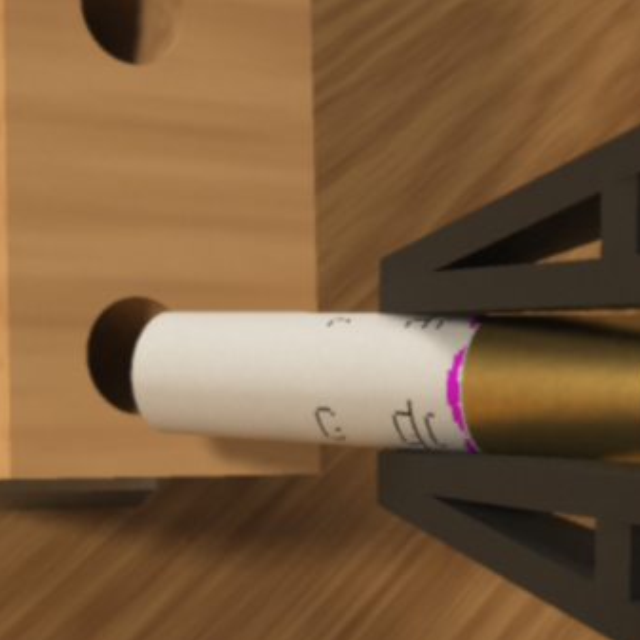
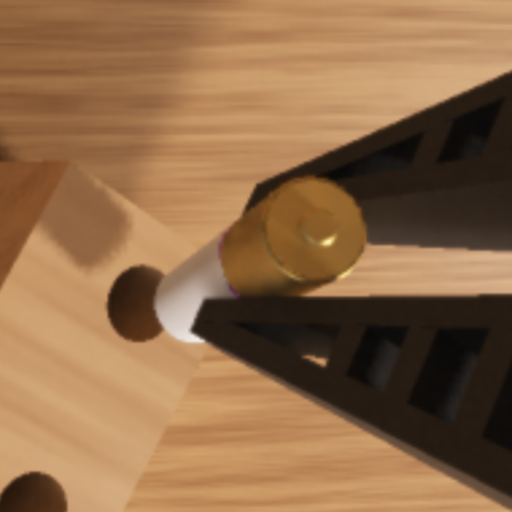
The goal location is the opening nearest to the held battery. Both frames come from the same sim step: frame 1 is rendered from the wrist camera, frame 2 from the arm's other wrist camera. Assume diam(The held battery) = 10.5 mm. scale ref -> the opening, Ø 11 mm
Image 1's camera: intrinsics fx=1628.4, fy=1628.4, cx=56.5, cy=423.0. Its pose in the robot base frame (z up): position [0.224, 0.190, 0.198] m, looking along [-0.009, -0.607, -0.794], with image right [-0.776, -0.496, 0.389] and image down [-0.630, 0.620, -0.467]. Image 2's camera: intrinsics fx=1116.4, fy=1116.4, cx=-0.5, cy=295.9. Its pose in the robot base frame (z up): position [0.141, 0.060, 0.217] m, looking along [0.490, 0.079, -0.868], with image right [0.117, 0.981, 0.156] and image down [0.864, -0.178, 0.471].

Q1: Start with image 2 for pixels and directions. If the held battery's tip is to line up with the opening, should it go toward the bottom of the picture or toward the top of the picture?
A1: down
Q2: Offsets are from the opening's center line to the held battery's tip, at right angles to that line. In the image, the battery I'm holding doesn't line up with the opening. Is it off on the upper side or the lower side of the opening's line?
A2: upper
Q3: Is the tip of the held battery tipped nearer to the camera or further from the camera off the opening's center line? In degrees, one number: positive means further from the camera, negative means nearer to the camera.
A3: 21
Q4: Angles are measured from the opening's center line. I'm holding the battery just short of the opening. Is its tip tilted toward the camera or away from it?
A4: Away from the camera.
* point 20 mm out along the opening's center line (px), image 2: [225, 321]
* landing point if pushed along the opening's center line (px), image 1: [119, 378]
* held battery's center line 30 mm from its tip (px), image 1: [488, 384]
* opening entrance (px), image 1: [139, 355]
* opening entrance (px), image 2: [141, 303]
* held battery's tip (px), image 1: [166, 372]
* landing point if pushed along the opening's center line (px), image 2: [158, 297]
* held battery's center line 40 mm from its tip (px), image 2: [300, 238]
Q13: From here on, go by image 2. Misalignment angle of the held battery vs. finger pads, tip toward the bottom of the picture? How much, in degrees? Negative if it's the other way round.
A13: 1
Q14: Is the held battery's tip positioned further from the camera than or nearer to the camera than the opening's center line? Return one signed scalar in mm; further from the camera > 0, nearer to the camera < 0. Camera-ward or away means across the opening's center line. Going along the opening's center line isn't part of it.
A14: 2.6
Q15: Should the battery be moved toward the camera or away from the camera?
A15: toward the camera
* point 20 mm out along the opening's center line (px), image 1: [258, 338]
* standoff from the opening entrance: 8.5 mm
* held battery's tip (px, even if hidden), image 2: [192, 304]
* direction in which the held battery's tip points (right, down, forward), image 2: [-0.10, 0.17, 0.98]
